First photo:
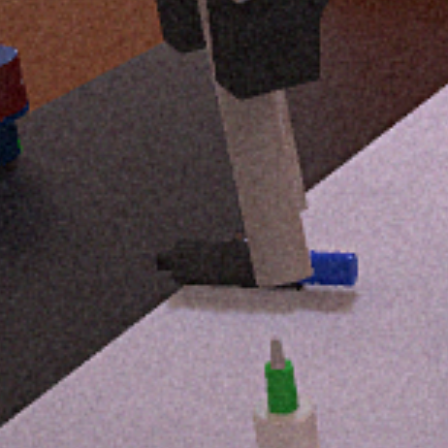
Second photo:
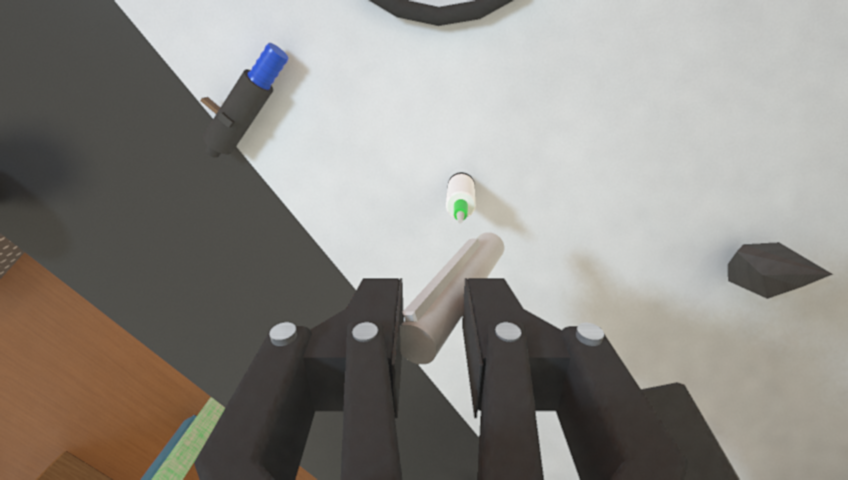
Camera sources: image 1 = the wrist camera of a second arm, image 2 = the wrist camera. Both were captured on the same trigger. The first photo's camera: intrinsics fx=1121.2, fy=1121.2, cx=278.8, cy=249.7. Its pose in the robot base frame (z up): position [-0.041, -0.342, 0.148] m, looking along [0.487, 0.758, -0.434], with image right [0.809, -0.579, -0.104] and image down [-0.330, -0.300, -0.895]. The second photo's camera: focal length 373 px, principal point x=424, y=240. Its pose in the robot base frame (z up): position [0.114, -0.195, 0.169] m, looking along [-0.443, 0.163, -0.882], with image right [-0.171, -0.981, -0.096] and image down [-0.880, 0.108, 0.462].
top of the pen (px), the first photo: x=275, y=338
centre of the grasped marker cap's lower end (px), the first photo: x=285, y=280
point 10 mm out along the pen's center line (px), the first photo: x=269, y=291
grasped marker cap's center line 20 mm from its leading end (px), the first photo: x=262, y=167
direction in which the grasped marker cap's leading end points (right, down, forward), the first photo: [0.20, 0.97, 0.10]
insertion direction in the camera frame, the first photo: [0.10, 0.89, 0.43]
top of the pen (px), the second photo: x=460, y=221
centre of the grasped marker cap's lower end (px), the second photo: x=489, y=245
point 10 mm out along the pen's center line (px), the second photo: x=460, y=233
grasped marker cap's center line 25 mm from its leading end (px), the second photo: x=463, y=280
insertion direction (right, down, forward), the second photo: [0.10, -0.46, 0.88]
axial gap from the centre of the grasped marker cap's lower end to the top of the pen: 16.9 mm
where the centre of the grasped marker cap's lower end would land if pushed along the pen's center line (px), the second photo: x=487, y=224
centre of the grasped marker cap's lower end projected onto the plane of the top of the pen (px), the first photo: x=294, y=362

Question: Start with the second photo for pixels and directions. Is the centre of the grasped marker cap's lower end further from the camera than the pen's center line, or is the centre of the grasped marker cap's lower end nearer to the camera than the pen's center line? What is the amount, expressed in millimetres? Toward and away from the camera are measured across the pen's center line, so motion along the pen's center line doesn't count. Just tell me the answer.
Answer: 1.9 mm further

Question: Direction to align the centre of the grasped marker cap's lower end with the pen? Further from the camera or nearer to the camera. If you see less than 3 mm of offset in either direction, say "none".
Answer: none

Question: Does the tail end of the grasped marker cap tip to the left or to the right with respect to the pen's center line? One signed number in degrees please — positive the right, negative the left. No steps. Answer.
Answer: -20

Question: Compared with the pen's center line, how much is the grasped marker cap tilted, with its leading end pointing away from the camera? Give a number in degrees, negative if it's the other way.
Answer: 5

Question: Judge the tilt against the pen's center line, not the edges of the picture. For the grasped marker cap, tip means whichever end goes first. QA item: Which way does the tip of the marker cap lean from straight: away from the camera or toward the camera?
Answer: The tip leans 5° away from the camera.

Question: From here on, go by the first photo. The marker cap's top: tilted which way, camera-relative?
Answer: Away from the camera.
